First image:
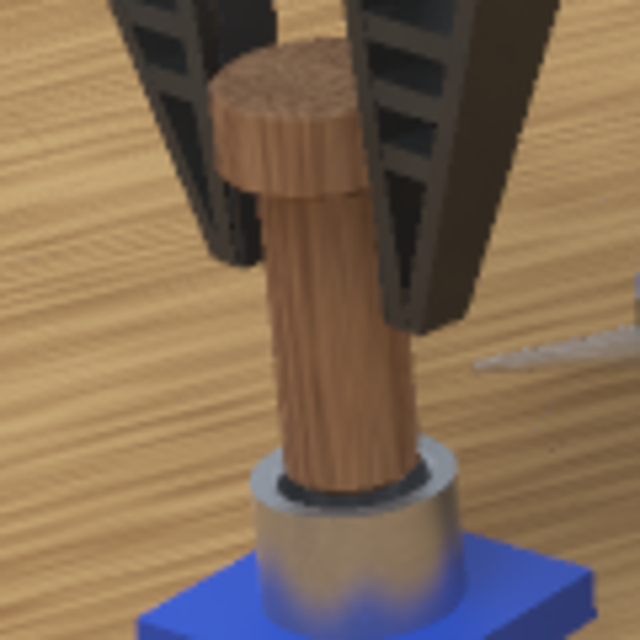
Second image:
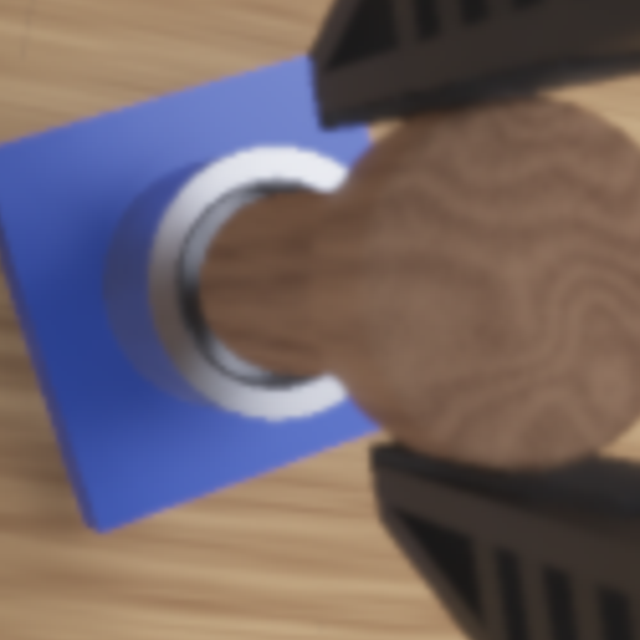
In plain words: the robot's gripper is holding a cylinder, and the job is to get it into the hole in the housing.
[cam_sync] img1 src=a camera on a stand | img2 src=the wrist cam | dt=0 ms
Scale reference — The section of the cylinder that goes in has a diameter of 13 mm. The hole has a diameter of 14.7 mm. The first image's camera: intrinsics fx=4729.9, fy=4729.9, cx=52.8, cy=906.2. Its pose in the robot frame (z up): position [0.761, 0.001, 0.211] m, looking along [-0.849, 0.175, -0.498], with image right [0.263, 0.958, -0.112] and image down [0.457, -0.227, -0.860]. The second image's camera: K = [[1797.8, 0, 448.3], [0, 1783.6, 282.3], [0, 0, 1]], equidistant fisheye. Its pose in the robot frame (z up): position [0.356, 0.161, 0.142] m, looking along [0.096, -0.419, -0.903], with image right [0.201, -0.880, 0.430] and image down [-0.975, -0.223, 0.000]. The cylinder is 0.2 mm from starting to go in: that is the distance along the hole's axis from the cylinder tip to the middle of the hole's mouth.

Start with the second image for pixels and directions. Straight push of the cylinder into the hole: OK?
Yes. It's lined up and straight, so guide it straight in.
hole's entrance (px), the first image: (352, 472)
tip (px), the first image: (352, 471)
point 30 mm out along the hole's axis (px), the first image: (326, 178)
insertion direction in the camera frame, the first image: [0.11, 0.86, 0.50]
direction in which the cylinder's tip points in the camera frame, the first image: [0.11, 0.86, 0.50]
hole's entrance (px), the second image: (278, 283)
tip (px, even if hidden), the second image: (279, 283)
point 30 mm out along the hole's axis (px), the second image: (457, 283)
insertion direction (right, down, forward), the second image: [-0.43, 0.00, 0.90]
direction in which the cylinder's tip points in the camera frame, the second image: [-0.43, 0.00, 0.90]
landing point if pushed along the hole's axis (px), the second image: (278, 283)
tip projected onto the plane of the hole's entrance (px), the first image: (352, 472)

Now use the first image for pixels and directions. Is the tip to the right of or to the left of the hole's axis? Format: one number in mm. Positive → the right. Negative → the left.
0.0
